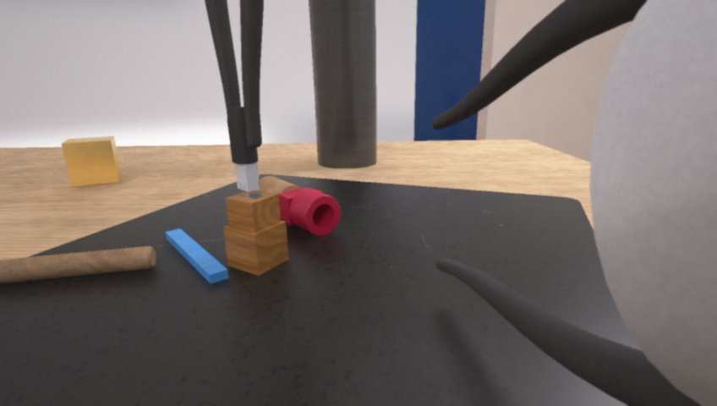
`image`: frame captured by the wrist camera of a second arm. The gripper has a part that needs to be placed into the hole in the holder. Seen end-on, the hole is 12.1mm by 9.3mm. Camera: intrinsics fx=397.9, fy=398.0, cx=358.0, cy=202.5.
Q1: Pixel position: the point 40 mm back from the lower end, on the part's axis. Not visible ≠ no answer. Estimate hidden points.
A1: [239, 113]
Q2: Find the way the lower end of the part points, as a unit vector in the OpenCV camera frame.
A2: [0.03, 0.95, 0.31]
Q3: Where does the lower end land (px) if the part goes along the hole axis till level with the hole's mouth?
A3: [249, 194]
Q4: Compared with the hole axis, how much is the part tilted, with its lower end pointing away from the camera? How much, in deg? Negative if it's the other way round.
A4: +1
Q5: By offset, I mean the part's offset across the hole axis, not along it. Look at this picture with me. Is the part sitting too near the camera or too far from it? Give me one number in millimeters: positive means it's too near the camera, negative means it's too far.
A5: -4.3 mm
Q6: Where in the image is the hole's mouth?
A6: [252, 196]
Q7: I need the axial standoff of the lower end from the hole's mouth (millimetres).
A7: 3.0 mm
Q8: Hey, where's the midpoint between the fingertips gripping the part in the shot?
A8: [245, 145]
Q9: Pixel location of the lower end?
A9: [248, 189]
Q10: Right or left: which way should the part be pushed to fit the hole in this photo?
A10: It should be pushed to the right.
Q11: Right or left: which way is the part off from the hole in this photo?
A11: It's off to the left.
